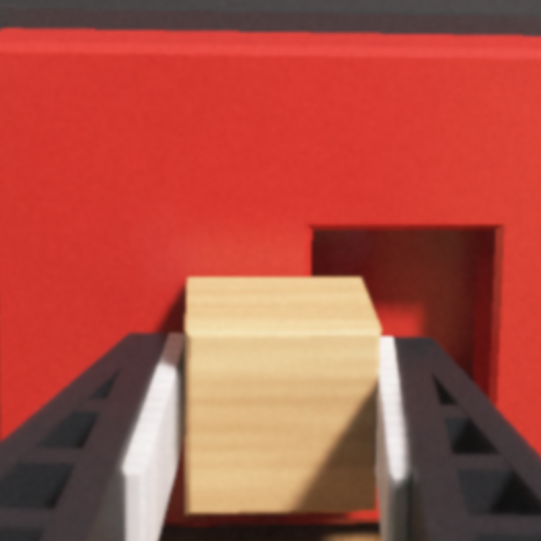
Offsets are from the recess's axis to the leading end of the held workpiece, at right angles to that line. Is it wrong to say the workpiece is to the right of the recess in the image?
Yes
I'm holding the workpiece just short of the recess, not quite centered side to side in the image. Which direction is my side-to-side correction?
Rightward.
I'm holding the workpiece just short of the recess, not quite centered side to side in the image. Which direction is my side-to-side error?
Leftward.
